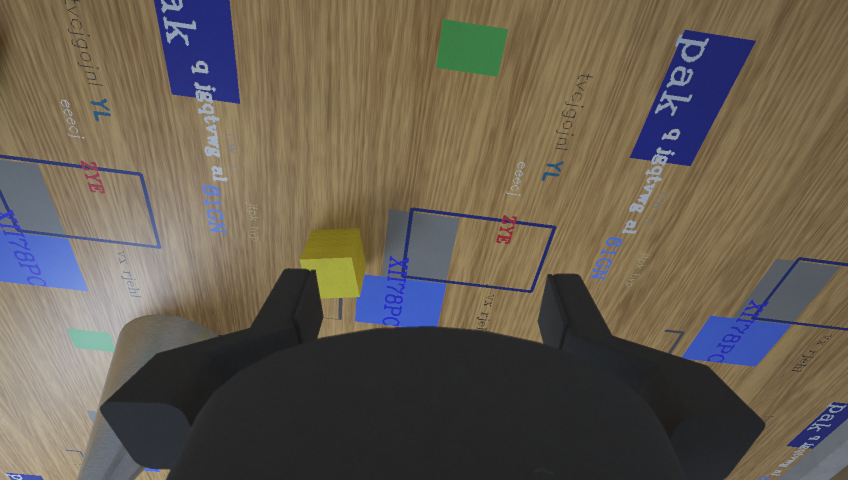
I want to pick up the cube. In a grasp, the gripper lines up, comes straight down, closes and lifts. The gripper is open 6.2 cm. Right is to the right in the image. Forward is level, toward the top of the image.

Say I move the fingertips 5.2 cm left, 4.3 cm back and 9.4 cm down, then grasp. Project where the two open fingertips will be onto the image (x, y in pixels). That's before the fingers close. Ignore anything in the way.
(268, 231) and (389, 233)

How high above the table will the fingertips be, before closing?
0.5 cm

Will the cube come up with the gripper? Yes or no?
Yes

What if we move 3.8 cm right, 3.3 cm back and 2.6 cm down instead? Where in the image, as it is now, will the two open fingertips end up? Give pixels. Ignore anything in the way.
(449, 315) and (617, 318)

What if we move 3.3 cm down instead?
(340, 229) and (523, 232)
